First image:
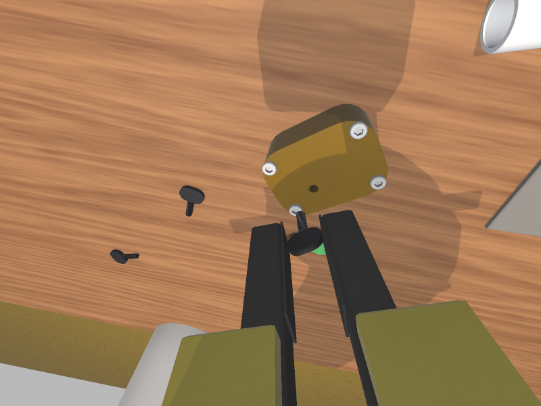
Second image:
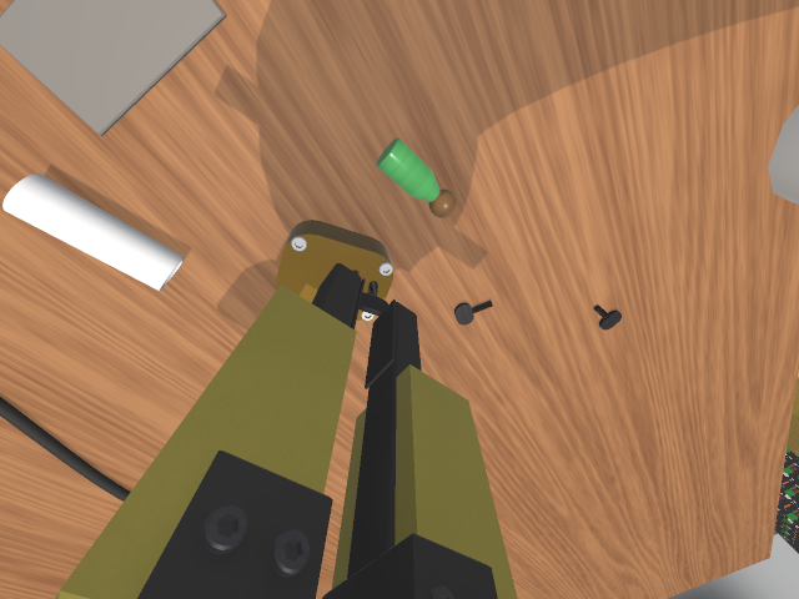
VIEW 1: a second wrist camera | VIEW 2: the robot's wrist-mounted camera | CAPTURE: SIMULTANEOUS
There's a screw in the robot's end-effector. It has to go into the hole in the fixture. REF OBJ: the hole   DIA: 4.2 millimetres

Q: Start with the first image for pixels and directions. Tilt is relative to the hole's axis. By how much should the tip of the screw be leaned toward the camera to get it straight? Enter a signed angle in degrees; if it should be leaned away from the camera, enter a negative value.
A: 5°
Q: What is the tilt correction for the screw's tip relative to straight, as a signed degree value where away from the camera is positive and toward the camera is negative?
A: -5°
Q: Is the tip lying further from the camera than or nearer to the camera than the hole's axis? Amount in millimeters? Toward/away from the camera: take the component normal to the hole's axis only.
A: Further, 5.7 mm
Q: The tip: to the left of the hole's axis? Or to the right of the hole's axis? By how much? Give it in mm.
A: Left, 5.2 mm
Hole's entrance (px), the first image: (313, 189)
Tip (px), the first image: (300, 214)
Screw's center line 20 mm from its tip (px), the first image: (305, 247)
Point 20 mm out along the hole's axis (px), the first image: (313, 219)
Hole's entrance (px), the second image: (354, 274)
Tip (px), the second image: (373, 284)
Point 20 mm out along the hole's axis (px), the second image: (356, 296)
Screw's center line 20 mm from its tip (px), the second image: (370, 308)
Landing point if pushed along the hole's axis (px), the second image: (371, 273)
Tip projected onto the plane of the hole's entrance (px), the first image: (301, 198)
